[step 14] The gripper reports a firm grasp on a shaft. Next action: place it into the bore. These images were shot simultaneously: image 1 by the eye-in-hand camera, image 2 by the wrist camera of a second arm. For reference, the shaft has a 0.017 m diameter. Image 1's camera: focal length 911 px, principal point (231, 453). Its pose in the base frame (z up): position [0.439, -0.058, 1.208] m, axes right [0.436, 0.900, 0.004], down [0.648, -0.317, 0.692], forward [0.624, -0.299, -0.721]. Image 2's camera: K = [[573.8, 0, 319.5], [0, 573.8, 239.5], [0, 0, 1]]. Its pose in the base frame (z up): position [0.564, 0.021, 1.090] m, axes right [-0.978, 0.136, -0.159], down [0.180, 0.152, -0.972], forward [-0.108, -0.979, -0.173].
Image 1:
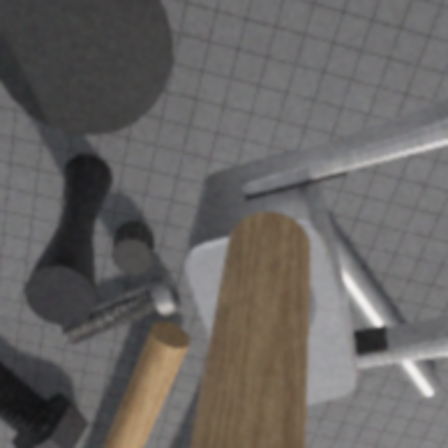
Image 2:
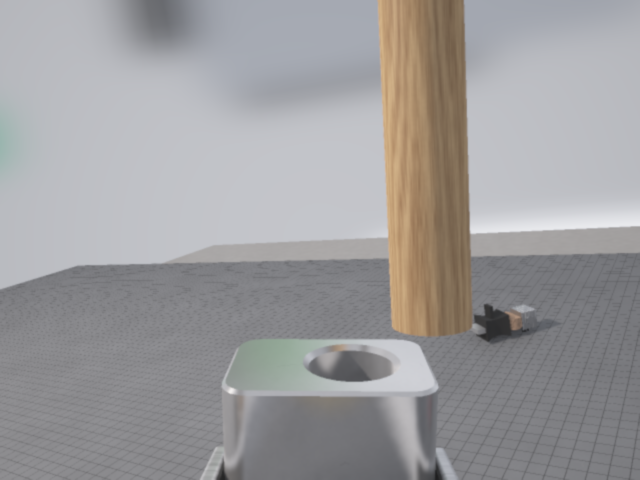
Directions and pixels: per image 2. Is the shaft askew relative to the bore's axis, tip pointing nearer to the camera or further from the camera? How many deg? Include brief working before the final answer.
If it were straight, the shaft would be seen about 72° from end-on
It's seen about 74° from end-on
Its rear end leans 74 - 72 = 2° further from the camera, so its tip points nearer to the camera
Final answer: nearer, 2°
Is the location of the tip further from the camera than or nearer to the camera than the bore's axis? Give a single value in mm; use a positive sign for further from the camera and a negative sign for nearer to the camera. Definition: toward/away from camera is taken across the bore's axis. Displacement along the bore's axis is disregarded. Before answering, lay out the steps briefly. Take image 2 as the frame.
Image 2: tip at (431, 324), bore at (351, 361)
Image 1: tip at (268, 251), bore at (266, 307)
Let g be the gap along the axis, d the offset away from image 2's camera, and s the offset to the right in image 2
s ≈ 17.3 mm
In image 2 it looks 8.0 mm out along the axis: 0.93 g + 0.38 d - 0.03 s = 8.0
In image 1 it looks 0.3 mm across the axis (right is positive): -0.98 d - 0.18 s = 0.3
Solving: g = 10.6 mm, d = -3.5 mm
Final answer: -3.5
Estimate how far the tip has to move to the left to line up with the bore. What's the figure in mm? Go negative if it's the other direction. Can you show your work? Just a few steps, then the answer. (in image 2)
Tip at (431, 324), bore at (351, 361)
Gap along the axis ≈ 10.6 mm
Pushed straight in, it lands at (430, 371)
Its miss has a component of 78.7 px to the right
Scale that way ≈ 4.54 px/mm
Offset = 78.7 / 4.54 = 17.3 mm
Final answer: +17.3
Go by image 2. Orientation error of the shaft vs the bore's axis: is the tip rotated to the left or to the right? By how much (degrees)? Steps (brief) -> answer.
Tip at (431, 324)
50 mm back along its center line: (423, 85)
If it were straight, that would be at (440, 83)
The difference has a component of 16.1 px to the left
At about 5.06 px/mm, that's 16.1 / 5.06 = 3.2 mm
Its rear end leans asin(3.2 / 50) = 4° that way, so its tip points to the right
Final answer: right, 4°
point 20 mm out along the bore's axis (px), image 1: (265, 351)
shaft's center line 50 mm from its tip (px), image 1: (253, 395)
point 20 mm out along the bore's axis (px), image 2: (352, 275)
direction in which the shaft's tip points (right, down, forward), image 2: [0.06, 0.99, 0.12]
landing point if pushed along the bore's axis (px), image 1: (269, 231)
